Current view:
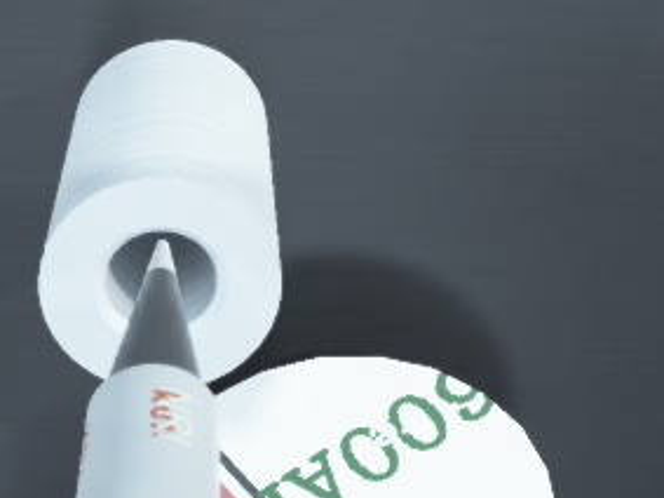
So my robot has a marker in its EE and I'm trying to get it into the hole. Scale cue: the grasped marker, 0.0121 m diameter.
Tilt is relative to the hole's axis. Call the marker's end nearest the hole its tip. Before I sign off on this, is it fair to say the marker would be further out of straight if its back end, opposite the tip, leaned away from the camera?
Yes

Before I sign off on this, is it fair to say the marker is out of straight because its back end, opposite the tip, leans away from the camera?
Yes

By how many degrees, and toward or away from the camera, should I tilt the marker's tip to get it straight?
4 degrees, away from the camera.

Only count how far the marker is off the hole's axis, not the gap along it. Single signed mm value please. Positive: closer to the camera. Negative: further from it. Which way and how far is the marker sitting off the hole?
11

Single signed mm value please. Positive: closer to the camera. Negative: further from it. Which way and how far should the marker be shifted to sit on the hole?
-11

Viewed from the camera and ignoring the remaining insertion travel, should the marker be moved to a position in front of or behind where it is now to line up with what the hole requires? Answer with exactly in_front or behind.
behind
